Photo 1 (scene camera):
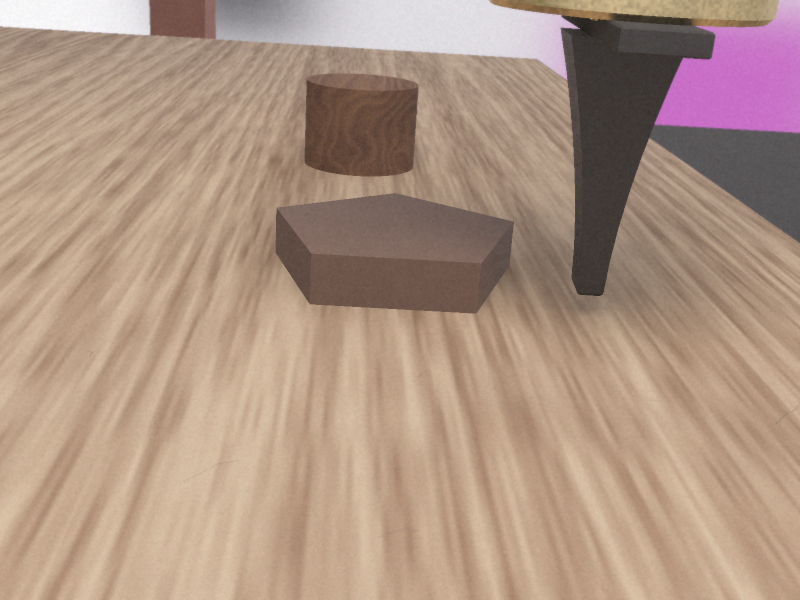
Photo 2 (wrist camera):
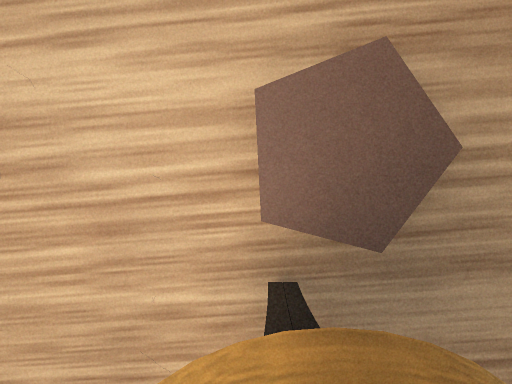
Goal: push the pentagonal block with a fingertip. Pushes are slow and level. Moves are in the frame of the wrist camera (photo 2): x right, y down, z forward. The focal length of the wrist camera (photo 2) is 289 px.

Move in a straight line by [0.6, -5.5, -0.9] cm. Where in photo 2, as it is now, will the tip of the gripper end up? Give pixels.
[298, 162]

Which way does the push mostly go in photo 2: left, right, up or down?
up

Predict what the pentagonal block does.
It slides, and turns clockwise by about 20° (seen from above).
